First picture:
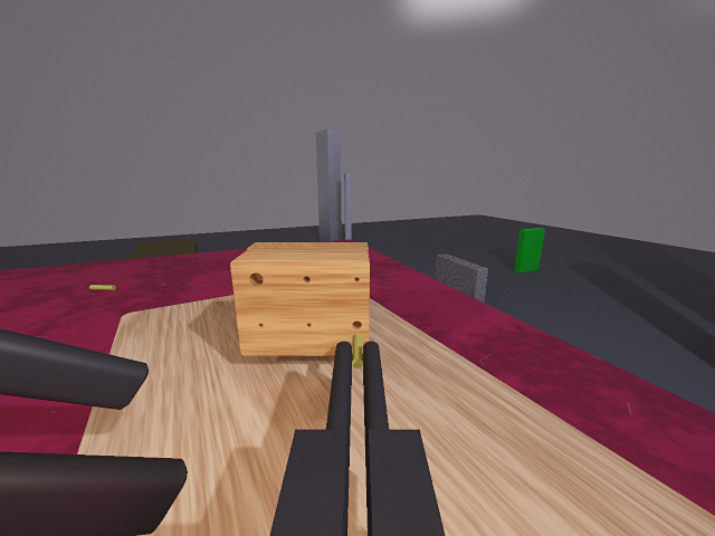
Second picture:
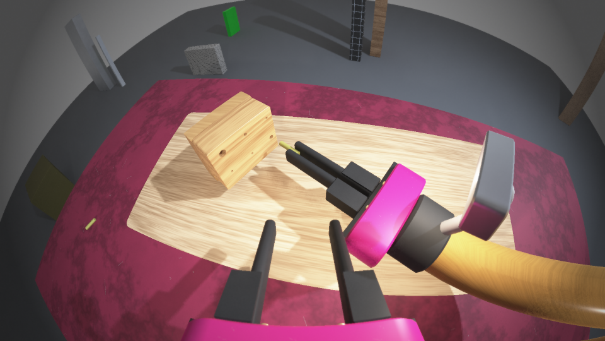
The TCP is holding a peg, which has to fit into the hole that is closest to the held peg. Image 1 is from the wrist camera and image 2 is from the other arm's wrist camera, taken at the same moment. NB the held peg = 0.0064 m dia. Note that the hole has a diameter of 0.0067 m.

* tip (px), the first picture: [357, 337]
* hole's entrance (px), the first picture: [357, 325]
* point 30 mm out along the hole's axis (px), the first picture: [356, 347]
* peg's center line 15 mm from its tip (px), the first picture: [357, 349]
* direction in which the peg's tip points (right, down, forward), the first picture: [0.00, -0.29, 0.96]
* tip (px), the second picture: [280, 143]
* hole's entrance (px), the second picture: [271, 137]
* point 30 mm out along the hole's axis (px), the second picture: [287, 147]
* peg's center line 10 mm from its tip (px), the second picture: [286, 146]
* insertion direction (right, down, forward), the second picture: [-0.76, -0.51, 0.41]
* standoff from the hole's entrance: 17.1 mm
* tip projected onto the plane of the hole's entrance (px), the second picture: [271, 137]
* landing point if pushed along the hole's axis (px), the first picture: [357, 325]
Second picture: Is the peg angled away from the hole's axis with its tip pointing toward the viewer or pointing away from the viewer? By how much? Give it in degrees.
0°
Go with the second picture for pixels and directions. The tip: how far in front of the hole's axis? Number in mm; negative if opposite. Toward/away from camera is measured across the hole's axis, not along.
-0.6
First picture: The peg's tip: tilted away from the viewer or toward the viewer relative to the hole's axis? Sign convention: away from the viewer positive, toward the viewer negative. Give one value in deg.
0
